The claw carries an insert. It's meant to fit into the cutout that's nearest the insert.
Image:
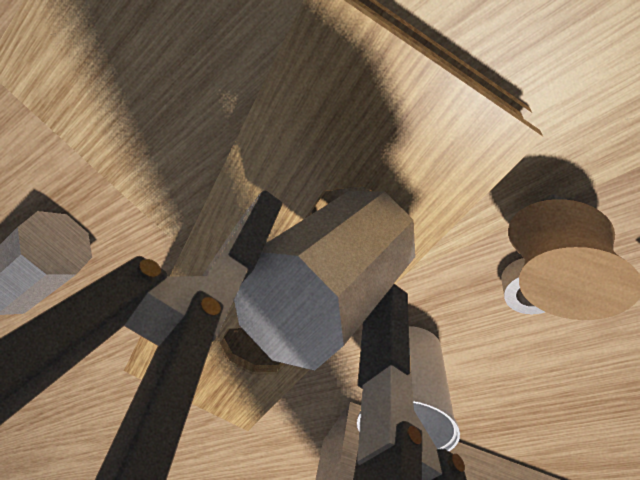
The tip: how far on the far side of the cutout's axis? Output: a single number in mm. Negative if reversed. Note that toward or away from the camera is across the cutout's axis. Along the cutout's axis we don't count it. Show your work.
Tip at (370, 235), cutout at (353, 227)
Gap along the axis ≈ 7.6 mm
Pushed straight in, it lands at (372, 224)
Its miss has a component of 6.5 px toward the camera
Scale that way ≈ 1.95 px/mm
Offset = 6.5 / 1.95 = 3.3 mm
Answer: -3.3
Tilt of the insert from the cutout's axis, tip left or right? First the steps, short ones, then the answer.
Tip at (370, 235)
50 mm back along its center line: (308, 290)
If it were straight, that would be at (353, 327)
The difference has a component of 51.5 px left
At about 3.17 px/mm, that's 51.5 / 3.17 = 16.2 mm
Its rear end leans asin(16.2 / 50) = 19° that way, so its tip points right
Answer: Right
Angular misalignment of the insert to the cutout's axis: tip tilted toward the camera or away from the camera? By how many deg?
Away, 10°
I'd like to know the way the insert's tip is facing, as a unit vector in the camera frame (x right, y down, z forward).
[0.48, -0.35, 0.80]
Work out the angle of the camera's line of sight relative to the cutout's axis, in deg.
36°
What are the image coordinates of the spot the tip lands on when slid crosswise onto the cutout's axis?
(351, 238)
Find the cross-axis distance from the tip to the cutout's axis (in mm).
7.9 mm
